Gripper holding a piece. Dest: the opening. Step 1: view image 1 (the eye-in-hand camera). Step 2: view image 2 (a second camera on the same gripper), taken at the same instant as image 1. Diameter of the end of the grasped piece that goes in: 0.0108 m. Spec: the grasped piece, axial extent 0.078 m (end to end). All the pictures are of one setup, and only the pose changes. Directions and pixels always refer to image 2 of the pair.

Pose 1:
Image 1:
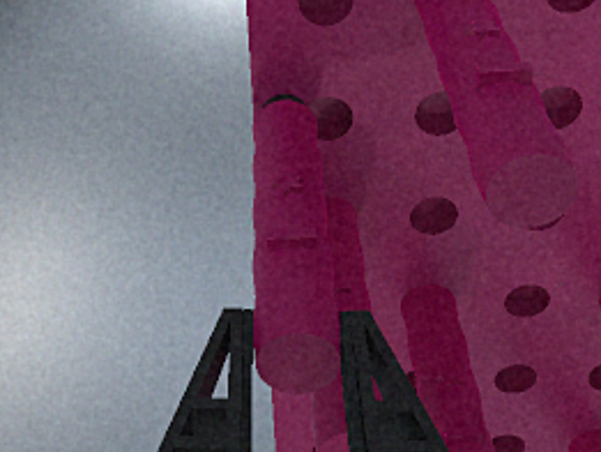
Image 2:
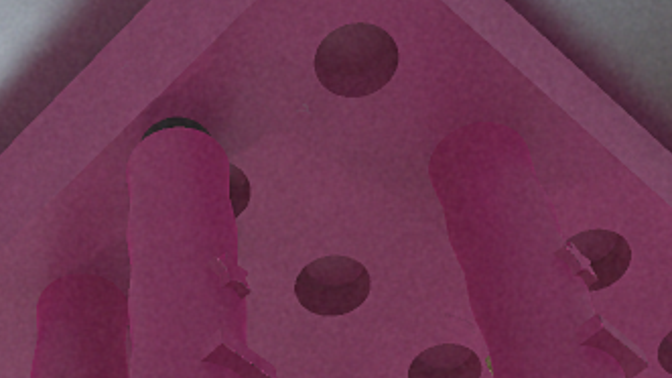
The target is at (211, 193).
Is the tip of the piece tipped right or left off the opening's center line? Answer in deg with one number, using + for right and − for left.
-1

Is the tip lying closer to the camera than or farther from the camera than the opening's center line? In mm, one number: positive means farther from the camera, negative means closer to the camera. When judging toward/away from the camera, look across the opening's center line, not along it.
-9.3

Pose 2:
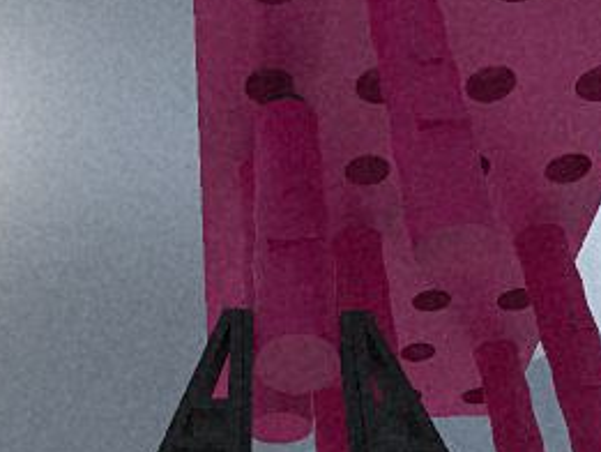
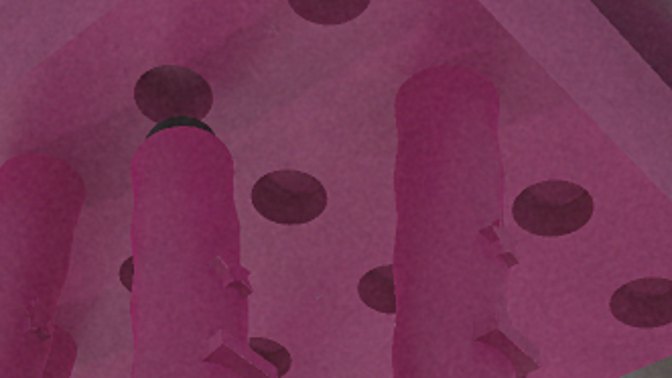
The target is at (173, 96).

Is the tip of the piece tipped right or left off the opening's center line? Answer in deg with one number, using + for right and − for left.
-6

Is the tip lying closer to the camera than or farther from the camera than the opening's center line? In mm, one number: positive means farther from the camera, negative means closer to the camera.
2.4

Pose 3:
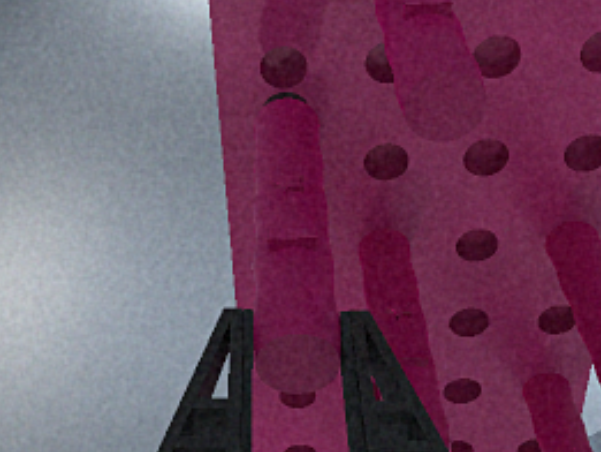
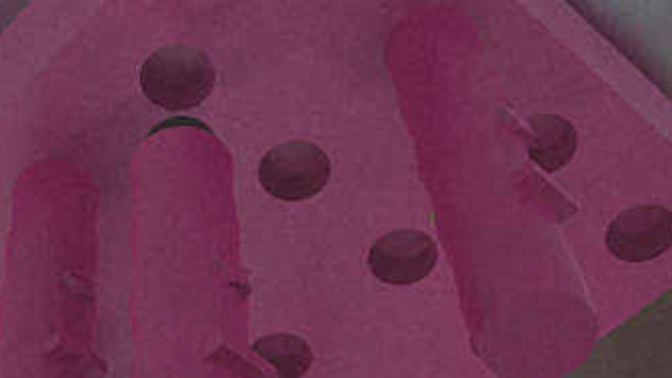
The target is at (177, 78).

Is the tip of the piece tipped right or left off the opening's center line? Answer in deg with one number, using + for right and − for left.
0

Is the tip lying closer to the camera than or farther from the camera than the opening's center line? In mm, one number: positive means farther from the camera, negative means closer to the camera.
0.0
